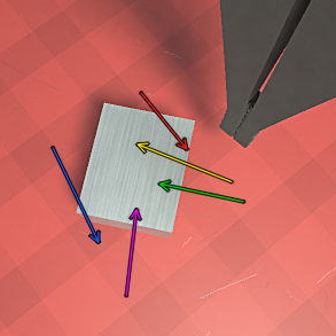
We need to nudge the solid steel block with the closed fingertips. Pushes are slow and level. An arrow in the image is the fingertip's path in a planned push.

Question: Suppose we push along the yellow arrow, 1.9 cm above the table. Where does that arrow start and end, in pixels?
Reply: From (231, 181) to (137, 144)

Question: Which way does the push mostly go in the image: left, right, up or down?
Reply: left

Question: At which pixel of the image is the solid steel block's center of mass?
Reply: (138, 174)

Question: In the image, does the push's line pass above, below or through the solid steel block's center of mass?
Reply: Above it

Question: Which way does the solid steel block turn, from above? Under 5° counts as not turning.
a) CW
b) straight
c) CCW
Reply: c
